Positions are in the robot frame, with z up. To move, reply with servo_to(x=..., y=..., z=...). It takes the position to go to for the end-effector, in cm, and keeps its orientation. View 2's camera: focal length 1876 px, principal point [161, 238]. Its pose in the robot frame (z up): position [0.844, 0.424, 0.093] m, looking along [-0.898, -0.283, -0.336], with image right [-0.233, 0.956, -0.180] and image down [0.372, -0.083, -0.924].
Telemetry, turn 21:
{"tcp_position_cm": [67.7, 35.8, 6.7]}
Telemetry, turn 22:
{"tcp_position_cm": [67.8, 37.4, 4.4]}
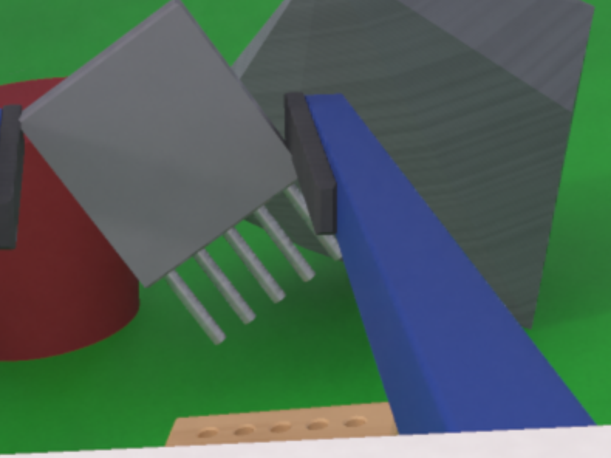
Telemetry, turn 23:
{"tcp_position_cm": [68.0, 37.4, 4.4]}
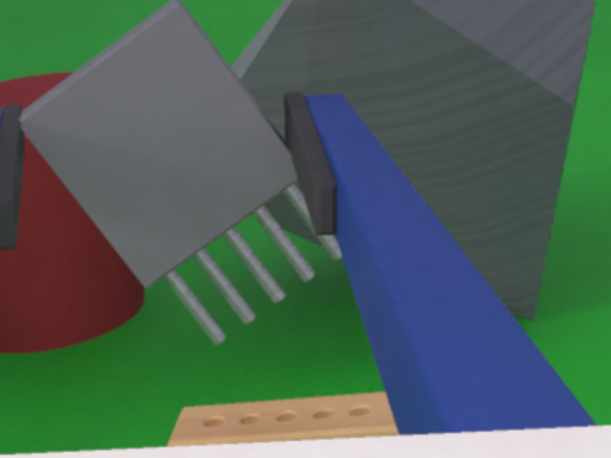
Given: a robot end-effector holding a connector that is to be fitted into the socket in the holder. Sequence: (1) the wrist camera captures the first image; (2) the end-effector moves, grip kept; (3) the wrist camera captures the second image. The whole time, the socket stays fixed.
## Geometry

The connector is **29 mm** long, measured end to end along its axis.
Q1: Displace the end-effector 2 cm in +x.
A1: servo_to(x=70.0, y=37.4, z=4.4)
